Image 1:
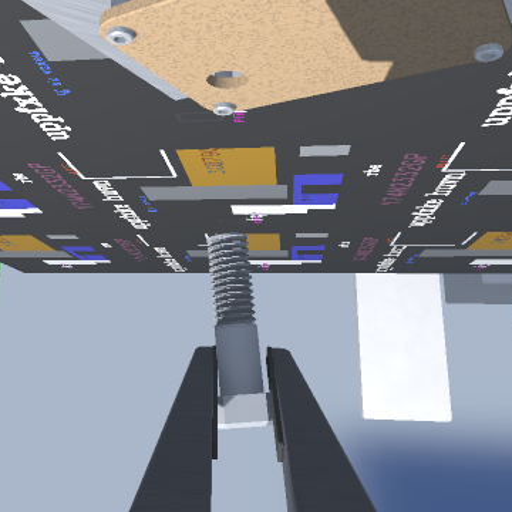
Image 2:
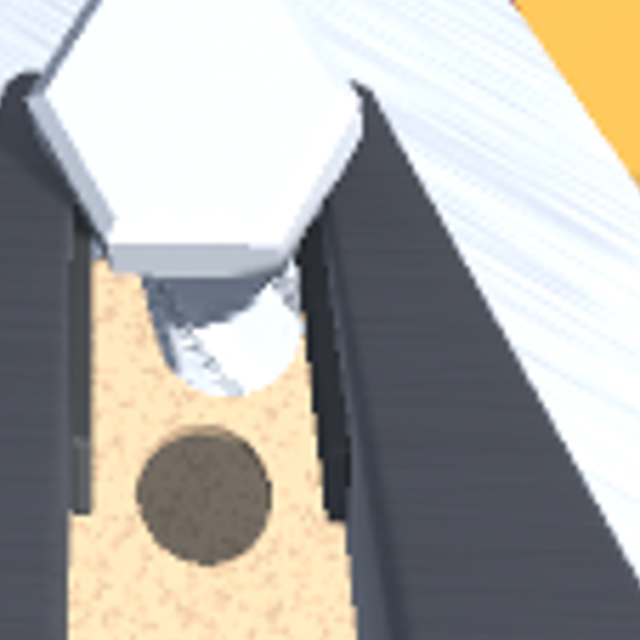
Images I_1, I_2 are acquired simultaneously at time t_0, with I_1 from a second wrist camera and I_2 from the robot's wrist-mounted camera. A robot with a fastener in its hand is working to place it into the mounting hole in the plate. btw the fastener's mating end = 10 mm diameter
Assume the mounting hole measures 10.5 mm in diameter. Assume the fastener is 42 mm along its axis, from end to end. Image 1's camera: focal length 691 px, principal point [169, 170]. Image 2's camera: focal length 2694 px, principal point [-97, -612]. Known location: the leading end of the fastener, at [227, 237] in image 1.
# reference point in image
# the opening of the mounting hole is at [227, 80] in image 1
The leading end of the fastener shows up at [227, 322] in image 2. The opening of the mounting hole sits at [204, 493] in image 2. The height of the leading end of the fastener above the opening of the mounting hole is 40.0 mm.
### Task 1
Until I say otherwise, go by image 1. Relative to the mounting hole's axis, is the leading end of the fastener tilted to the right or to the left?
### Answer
left

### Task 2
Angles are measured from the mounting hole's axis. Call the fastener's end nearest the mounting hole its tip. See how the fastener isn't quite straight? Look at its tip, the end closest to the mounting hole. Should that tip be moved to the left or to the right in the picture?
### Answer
Right

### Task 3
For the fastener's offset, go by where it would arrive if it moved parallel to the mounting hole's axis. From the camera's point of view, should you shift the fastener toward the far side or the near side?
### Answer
The near side

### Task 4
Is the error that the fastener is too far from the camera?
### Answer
Yes

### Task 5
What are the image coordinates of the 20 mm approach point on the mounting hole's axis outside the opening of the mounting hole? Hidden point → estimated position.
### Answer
[227, 155]

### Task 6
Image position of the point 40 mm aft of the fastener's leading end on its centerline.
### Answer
[244, 416]

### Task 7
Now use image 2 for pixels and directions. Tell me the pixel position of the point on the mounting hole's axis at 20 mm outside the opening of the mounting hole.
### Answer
[215, 424]

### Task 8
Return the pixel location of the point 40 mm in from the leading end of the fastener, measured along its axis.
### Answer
[192, 105]

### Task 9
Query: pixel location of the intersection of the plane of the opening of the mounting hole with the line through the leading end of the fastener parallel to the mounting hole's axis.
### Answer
[202, 474]

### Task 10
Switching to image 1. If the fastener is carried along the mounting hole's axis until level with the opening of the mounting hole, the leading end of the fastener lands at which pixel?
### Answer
[227, 82]
